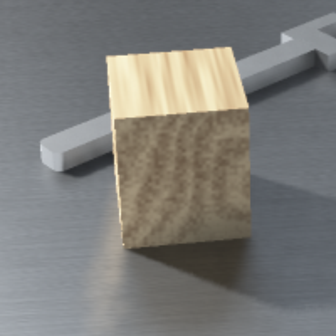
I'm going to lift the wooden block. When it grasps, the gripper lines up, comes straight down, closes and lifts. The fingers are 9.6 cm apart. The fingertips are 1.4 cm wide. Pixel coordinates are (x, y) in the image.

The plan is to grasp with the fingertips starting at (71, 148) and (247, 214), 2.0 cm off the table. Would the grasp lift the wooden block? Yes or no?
No
